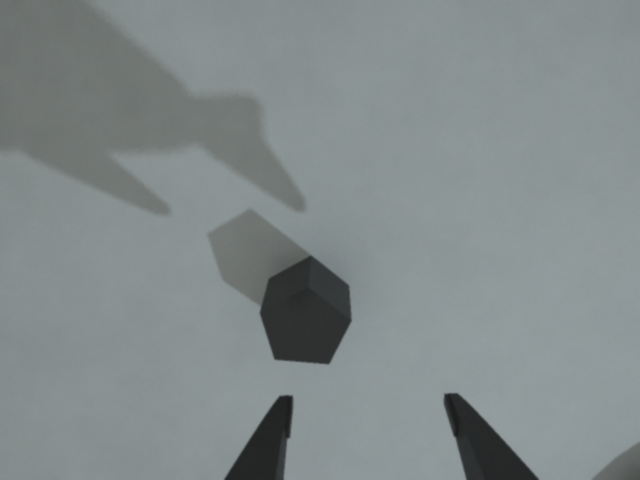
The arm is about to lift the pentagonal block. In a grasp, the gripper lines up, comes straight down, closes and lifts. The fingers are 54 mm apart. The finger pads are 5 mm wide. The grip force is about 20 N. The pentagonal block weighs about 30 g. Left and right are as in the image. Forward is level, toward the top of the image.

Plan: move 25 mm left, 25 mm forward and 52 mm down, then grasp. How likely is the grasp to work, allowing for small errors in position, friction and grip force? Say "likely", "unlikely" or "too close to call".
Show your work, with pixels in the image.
Open fingertips: [244, 274] and [366, 271]
Their height above the table: 17 mm
Way in: clear.
The fingers overlap it by 16 mm from their tips.
They meet a corner or a slope.
That's too steep for friction to hold.
Answer: unlikely
